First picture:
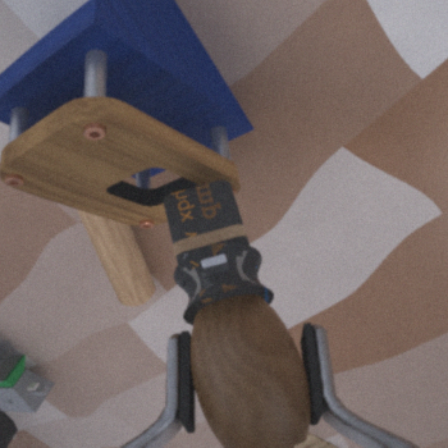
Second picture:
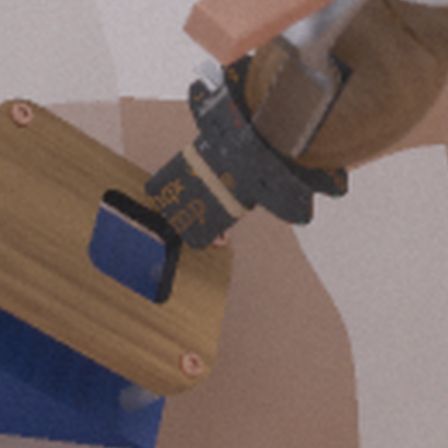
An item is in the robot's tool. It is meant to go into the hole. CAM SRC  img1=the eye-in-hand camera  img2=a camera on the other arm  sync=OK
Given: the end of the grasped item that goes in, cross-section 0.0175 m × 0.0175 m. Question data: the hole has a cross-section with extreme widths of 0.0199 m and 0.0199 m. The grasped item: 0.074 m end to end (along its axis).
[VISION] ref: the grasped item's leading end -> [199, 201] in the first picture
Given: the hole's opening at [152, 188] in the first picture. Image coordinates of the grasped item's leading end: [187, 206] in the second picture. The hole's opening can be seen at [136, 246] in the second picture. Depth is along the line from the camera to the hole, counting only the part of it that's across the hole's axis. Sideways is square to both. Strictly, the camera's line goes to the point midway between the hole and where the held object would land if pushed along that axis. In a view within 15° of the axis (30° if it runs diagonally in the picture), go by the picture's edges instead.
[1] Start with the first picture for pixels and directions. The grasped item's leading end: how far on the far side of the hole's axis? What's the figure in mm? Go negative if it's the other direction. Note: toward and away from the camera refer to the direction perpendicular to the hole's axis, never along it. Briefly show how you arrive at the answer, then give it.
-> The first picture: tip at [199, 201], hole at [152, 188]
The second picture: tip at [187, 206], hole at [136, 246]
Let g be the gap along the axis, d the offset away from the first picture's camera, and s the offset to the right in the first picture
s ≈ 12.1 mm
In the first picture it looks 4.2 mm out along the axis: 0.91 g + 0.41 d - 0.02 s = 4.2
In the second picture it looks -0.7 mm across the axis (down is positive): 0.99 d + 0.1 s = -0.7
Solving: g = 5.8 mm, d = -1.9 mm
So: -1.9

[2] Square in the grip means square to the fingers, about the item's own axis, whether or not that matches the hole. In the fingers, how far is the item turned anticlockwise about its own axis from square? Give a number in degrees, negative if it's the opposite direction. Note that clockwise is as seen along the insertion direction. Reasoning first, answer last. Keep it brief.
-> Across its tip, its midline runs from [169, 209] to [230, 192]
Square in the fingers, that would run from [168, 209] to [230, 193]
So it's rolled about 2° anticlockwise
So: 2

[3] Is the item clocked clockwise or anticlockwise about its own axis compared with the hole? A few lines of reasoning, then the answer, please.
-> Across its tip, its midline runs from [169, 209] to [230, 192]
Matched to the hole, that would run from [176, 215] to [224, 186]
So it's rolled about 31° clockwise
So: Clockwise

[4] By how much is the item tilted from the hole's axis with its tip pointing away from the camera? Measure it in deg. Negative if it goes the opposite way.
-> 5

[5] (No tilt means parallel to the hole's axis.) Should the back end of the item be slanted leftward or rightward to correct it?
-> It should be slanted leftward.

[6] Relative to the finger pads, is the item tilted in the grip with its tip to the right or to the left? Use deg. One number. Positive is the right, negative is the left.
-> -12

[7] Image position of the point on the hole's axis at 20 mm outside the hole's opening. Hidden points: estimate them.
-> [158, 260]

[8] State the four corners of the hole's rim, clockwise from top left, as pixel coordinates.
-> [100, 190], [154, 164], [204, 186], [150, 208]

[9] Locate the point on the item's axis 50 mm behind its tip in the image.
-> [253, 390]

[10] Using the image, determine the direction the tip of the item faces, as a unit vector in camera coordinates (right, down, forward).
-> [-0.26, -0.80, 0.55]

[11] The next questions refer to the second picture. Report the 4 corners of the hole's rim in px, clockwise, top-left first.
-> [106, 182], [185, 231], [167, 311], [84, 262]

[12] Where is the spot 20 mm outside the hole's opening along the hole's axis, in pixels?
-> [197, 203]

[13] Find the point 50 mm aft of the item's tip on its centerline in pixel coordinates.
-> [358, 60]

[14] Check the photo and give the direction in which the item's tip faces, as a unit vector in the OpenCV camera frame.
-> [-0.62, 0.56, 0.55]

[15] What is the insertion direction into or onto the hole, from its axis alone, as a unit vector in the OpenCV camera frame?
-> [-0.60, 0.46, 0.66]

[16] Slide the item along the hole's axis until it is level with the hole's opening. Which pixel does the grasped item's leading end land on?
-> [170, 218]

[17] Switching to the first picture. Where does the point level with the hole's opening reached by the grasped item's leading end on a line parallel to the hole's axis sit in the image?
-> [197, 181]
